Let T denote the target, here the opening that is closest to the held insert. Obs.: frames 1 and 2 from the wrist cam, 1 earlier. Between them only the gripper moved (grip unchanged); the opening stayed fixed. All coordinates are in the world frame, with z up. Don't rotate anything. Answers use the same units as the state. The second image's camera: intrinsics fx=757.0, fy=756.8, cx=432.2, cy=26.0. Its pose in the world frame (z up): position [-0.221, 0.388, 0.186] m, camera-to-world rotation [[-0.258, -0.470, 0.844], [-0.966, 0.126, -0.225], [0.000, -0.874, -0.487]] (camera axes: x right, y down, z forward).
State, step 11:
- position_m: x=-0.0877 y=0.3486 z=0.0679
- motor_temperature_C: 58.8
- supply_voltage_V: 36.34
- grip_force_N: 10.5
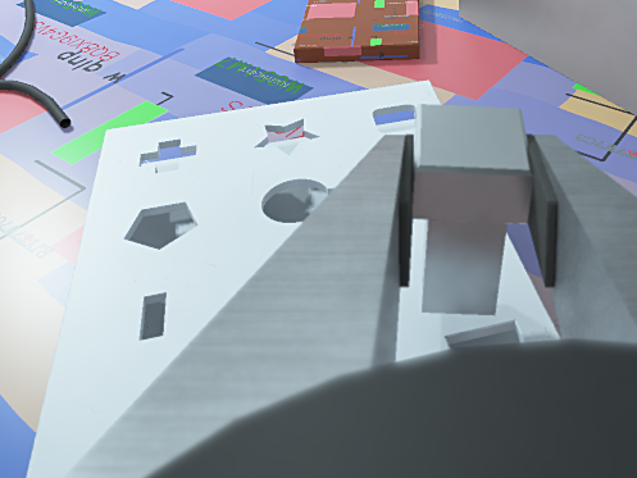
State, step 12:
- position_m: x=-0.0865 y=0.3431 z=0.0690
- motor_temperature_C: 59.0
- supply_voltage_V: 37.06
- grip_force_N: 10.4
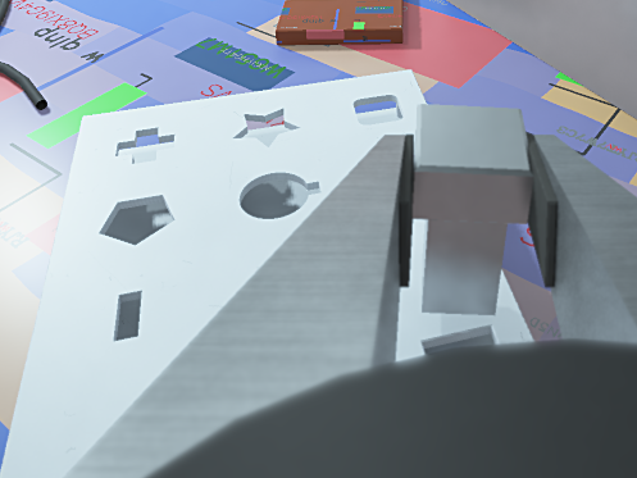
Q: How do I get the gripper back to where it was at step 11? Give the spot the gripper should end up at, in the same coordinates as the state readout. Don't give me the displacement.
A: x=-0.0877 y=0.3486 z=0.0679

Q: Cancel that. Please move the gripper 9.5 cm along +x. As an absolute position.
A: x=0.0085 y=0.3431 z=0.0690

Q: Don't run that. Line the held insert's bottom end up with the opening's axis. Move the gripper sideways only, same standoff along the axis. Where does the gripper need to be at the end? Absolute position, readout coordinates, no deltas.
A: x=-0.0997 y=0.3440 z=0.0690
